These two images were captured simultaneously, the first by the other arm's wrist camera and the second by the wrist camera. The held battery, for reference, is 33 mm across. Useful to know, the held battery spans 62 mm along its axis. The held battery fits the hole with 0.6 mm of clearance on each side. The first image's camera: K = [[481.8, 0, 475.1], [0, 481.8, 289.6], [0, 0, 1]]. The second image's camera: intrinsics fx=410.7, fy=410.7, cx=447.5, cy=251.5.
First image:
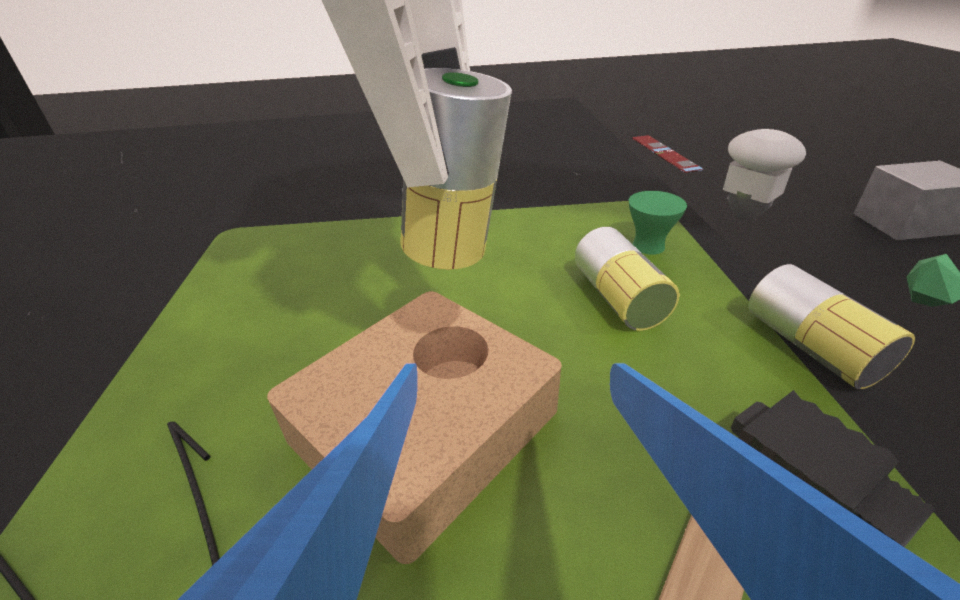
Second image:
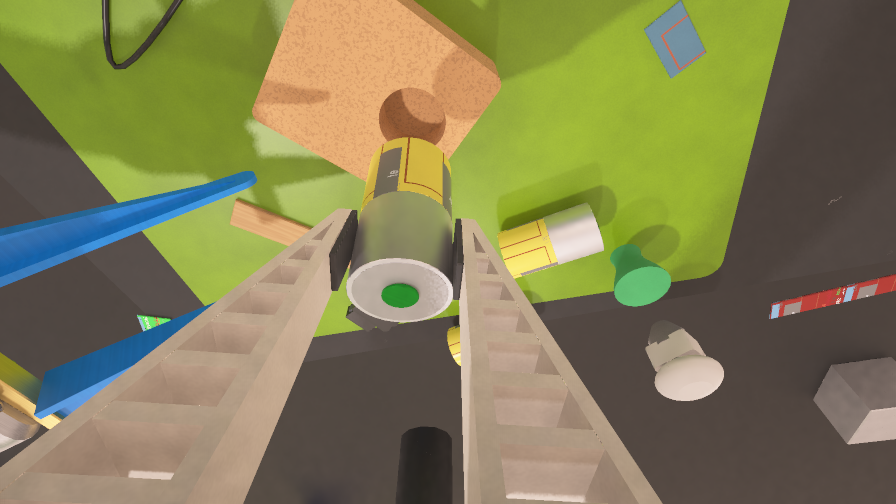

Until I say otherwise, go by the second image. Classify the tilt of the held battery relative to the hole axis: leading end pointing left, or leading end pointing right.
left

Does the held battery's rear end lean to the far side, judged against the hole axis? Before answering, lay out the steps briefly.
Leading end at (410, 172)
50 mm back along its center line: (402, 266)
If it were straight, that would be at (399, 247)
The difference has a component of 19.6 px to the far side
At about 2.42 px/mm, that's 19.6 / 2.42 = 8.1 mm
Its rear end leans asin(8.1 / 50) = 9° that way, so its leading end points to the near side
=> yes
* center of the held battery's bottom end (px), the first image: (443, 245)
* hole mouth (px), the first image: (450, 351)
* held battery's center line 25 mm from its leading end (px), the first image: (449, 186)
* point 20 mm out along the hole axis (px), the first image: (447, 316)
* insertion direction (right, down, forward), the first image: [0.04, 0.81, 0.59]
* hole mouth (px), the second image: (412, 122)
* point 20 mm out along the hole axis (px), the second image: (409, 138)
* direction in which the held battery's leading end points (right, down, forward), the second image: [-0.01, -0.74, 0.67]
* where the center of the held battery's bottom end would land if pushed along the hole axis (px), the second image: (417, 122)
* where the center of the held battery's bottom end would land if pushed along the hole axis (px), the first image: (452, 346)
